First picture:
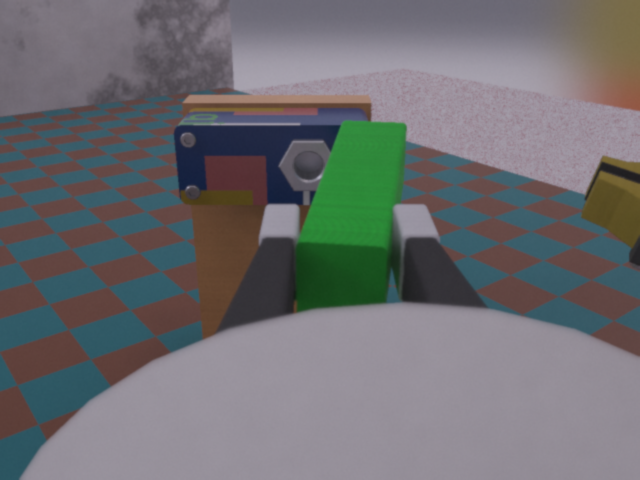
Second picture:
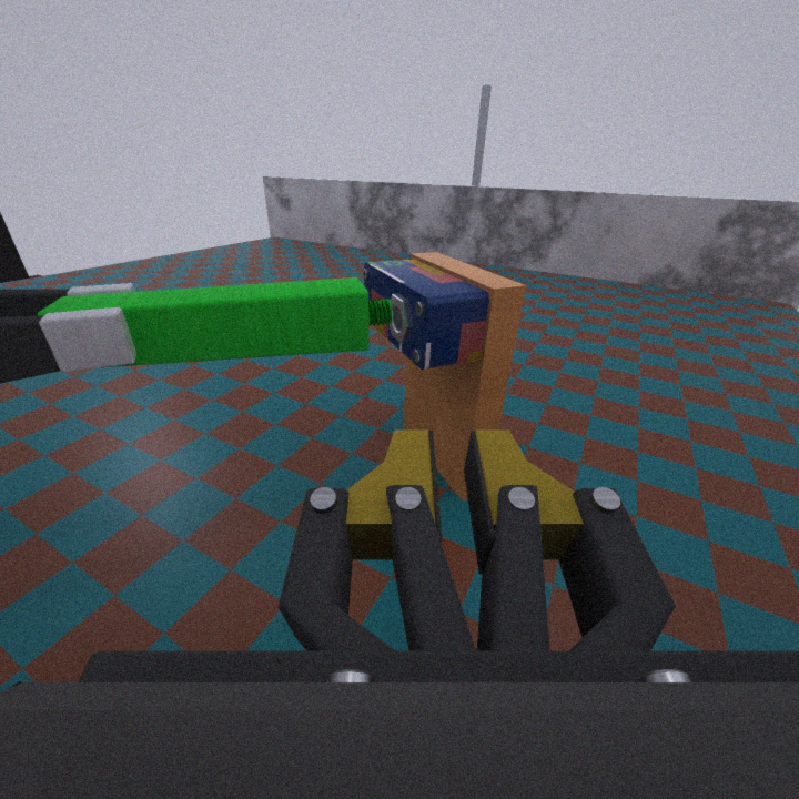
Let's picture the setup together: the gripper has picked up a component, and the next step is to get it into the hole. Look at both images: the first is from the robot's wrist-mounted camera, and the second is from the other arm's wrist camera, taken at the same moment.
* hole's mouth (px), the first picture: [308, 166]
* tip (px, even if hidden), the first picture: [375, 145]
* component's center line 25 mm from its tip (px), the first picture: [369, 166]
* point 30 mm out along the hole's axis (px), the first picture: [307, 194]
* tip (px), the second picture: [389, 311]
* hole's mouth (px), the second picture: [396, 319]
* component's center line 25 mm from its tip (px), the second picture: [321, 315]
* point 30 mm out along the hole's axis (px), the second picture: [331, 327]
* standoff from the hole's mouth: 13.8 mm
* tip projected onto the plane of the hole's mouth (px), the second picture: [421, 307]
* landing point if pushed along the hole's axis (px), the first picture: [372, 134]
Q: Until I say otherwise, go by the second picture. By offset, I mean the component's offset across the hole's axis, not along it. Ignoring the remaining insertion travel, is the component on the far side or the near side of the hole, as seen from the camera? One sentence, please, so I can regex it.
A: It is on the near side.
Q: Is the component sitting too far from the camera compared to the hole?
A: No
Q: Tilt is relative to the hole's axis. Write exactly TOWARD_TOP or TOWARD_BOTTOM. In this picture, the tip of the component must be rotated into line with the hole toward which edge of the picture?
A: TOWARD_TOP
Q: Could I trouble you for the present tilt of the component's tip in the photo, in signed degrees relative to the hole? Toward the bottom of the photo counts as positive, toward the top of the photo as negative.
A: +3°
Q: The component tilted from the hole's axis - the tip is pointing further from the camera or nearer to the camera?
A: nearer
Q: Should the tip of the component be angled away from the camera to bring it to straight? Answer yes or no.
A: yes
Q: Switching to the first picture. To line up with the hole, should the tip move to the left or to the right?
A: left
